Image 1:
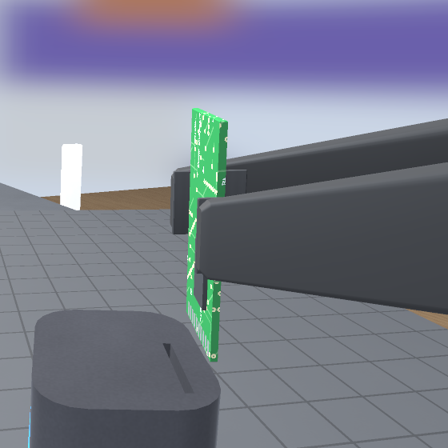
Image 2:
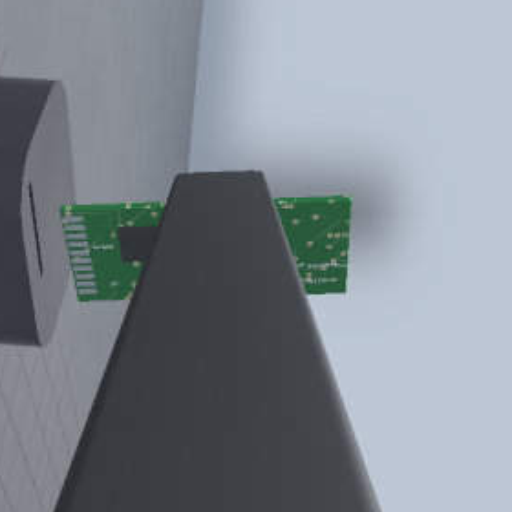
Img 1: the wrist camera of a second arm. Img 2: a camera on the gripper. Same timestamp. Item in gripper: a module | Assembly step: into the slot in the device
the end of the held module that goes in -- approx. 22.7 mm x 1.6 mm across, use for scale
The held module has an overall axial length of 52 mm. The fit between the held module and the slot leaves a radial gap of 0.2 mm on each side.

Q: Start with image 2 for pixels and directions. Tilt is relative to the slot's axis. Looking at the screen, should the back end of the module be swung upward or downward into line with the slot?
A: downward
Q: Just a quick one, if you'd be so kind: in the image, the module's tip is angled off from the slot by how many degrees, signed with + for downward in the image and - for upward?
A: +5.7°
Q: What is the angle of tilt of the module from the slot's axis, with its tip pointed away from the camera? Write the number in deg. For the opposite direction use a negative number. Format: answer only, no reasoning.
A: 0.8
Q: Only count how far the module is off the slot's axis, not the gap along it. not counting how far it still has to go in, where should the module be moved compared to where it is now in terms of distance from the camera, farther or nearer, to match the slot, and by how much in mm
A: farther, 3 mm
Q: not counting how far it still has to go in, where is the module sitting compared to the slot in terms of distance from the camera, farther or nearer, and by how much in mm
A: nearer, 3 mm
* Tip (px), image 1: (200, 334)
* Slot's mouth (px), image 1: (177, 366)
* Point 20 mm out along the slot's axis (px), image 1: (182, 283)
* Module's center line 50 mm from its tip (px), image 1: (208, 122)
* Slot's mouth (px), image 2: (35, 231)
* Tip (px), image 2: (69, 255)
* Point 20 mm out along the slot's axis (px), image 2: (140, 238)
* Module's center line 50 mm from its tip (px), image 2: (338, 246)
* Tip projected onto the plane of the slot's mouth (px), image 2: (30, 252)
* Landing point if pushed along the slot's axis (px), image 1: (198, 364)
